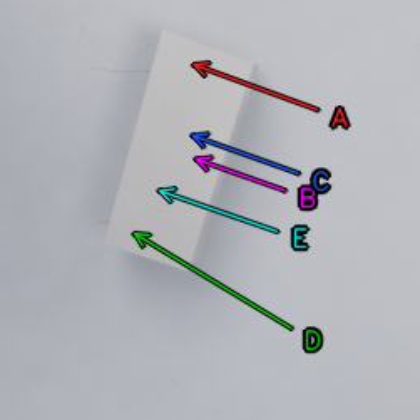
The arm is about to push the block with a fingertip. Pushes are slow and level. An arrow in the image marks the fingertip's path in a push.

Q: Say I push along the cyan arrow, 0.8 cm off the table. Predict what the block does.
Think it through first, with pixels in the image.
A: The push goes from (277, 231) to (159, 190).
In the image, it goes mostly left.
The center of mass is at (182, 153).
The push's line passes below the center of mass.
Pushing left, below the center of mass, turns it clockwise.
Answer: It slides, and turns clockwise by about 35° (seen from above).
